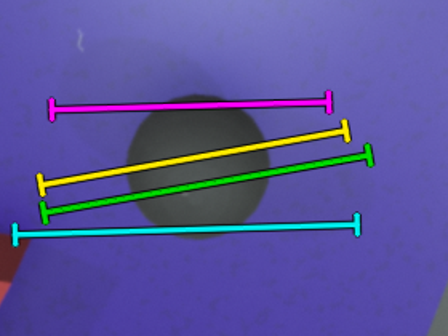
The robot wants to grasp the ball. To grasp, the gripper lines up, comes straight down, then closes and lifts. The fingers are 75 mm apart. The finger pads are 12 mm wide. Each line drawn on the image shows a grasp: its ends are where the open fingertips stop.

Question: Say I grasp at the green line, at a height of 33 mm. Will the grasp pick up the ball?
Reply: No.
